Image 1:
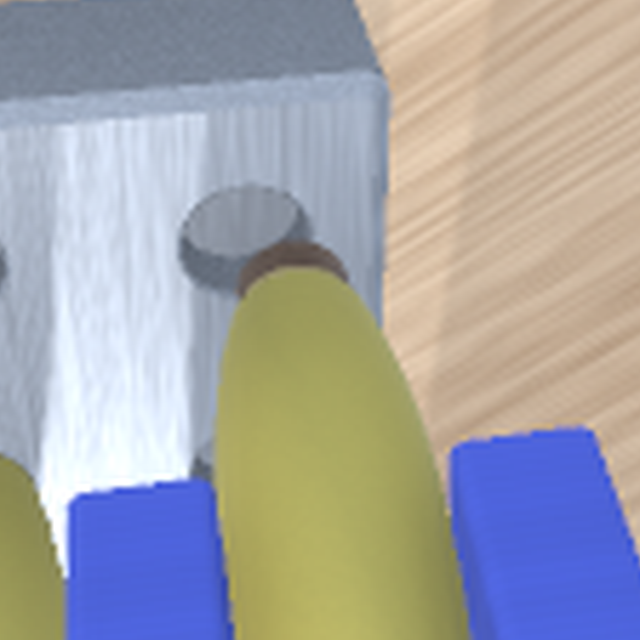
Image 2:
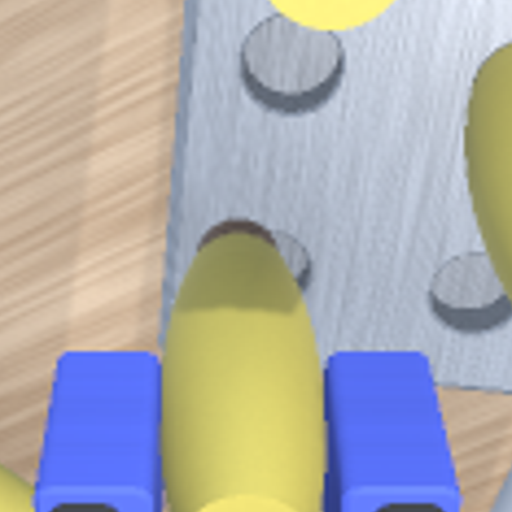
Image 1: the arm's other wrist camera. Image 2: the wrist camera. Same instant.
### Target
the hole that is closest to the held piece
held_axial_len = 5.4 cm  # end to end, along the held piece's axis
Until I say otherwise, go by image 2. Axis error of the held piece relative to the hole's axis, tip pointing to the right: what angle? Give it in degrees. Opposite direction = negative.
-3
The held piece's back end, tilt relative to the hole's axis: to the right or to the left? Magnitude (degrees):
right, 3°
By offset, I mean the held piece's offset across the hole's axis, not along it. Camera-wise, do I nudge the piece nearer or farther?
farther
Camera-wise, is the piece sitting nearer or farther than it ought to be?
nearer
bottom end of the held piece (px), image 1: [291, 285]
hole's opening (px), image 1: [246, 244]
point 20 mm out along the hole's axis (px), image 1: [280, 389]
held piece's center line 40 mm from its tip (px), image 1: [350, 623]
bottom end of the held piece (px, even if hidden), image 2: [237, 253]
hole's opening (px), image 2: [264, 272]
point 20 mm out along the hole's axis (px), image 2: [260, 358]
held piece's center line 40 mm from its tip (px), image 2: [243, 449]
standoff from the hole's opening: 2.1 mm
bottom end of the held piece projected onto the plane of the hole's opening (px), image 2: [238, 245]
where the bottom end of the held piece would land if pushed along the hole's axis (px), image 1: [288, 271]
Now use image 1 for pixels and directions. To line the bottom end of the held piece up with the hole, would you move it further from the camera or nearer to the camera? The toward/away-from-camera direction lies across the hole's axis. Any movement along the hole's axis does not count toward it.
nearer
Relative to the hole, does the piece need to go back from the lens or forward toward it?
Forward toward the lens, 3.9 mm.
